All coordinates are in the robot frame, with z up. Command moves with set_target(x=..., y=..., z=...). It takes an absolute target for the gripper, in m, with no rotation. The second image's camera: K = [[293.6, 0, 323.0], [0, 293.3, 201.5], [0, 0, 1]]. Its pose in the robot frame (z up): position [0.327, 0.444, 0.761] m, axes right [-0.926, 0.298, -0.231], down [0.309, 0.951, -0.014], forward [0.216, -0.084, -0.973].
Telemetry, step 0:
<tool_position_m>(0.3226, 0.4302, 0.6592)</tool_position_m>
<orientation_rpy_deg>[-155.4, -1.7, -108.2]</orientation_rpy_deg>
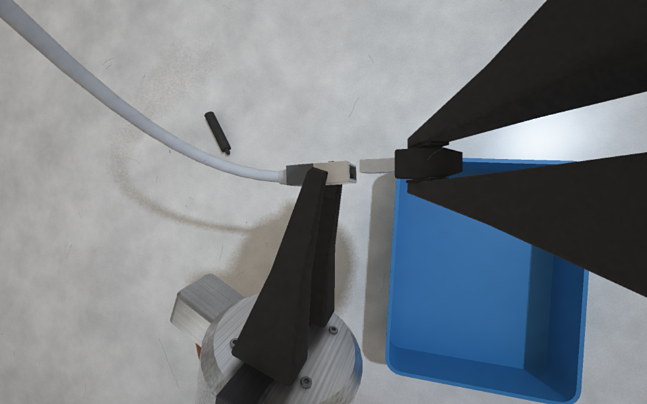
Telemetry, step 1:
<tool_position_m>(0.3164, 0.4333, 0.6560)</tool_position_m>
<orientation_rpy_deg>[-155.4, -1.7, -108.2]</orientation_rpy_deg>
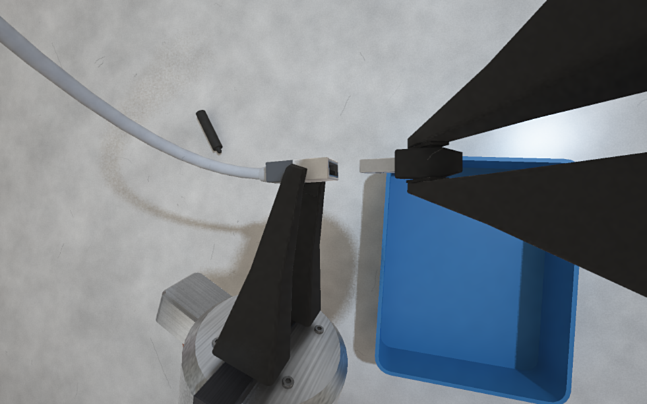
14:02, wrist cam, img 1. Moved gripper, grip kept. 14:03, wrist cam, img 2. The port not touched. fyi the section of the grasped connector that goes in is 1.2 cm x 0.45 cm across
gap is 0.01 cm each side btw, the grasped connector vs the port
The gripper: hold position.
set_target(x=0.3164, y=0.4333, z=0.6560)
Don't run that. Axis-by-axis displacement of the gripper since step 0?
(-0.0062, 0.0031, -0.0032)
